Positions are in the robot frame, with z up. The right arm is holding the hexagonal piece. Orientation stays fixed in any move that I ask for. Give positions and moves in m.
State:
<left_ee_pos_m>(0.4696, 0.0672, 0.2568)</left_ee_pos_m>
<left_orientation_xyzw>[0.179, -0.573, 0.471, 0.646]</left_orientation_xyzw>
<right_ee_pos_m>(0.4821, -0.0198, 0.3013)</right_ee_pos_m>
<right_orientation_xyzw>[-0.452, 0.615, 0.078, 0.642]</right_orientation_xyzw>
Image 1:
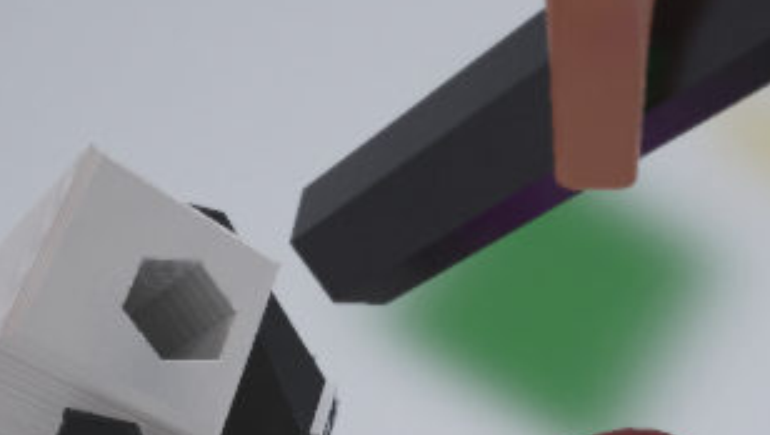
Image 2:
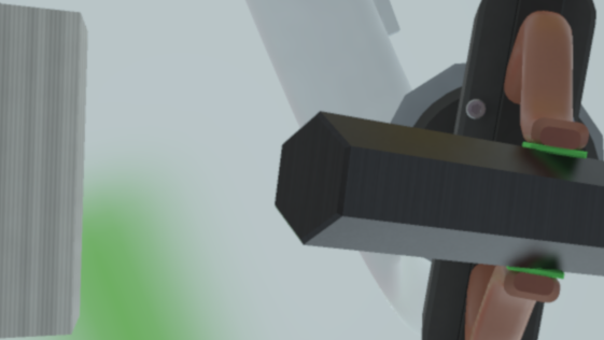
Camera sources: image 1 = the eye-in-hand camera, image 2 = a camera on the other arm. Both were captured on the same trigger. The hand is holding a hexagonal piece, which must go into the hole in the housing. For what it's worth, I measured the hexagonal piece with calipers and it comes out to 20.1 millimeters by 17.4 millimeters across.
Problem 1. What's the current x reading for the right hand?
0.4821
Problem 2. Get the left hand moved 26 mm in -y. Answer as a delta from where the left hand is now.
(0.0000, -0.0260, 0.0000)
